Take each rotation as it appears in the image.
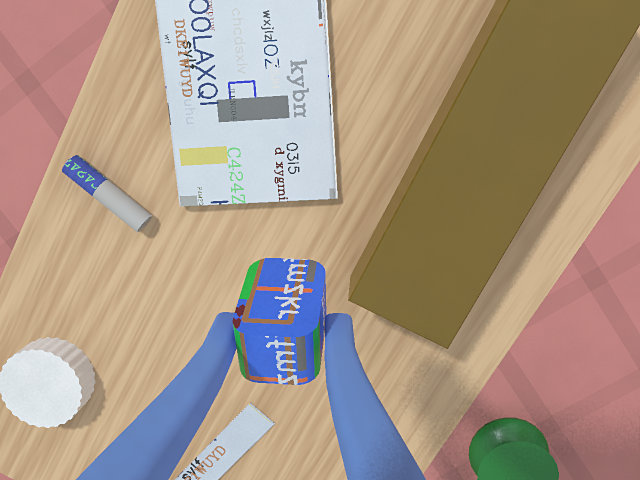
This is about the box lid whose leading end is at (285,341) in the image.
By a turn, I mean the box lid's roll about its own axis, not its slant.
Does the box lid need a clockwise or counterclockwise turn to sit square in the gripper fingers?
counterclockwise
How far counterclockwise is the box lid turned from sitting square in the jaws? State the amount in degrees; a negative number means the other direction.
-5
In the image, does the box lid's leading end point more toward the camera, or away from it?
away
